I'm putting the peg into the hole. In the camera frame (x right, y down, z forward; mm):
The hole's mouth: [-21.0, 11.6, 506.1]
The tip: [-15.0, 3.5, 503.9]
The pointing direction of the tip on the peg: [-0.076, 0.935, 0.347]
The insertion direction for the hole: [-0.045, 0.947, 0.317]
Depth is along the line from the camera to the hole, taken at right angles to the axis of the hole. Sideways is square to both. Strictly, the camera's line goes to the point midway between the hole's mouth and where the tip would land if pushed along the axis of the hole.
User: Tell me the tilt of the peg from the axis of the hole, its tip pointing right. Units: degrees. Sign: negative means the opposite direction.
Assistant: -2

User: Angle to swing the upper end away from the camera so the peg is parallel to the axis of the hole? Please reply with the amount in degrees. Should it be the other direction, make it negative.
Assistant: 2

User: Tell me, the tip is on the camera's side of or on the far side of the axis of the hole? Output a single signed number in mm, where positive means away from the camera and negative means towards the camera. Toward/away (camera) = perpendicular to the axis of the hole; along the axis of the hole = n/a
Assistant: 0

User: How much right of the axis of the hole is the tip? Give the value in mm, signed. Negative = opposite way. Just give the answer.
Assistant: 6
